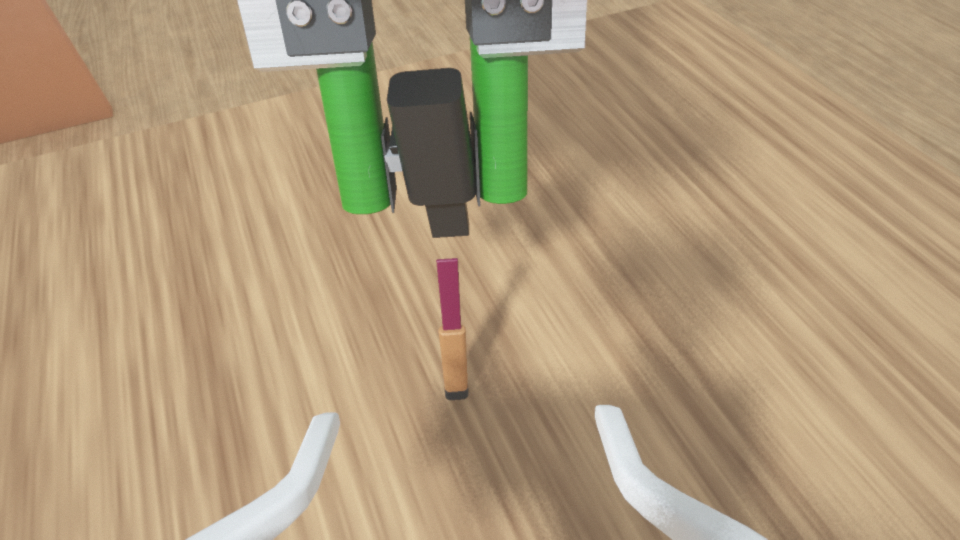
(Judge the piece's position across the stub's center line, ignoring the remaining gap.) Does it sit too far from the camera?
Yes.

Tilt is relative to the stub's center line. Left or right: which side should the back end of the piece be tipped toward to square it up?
Right

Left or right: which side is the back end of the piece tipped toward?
Left

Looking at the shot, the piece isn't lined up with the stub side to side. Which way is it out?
Right

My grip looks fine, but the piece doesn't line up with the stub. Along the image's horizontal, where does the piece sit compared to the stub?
To the right of it.

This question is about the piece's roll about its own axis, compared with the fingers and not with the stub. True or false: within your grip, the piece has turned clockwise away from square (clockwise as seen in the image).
True

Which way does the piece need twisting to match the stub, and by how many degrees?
Counterclockwise, 4°
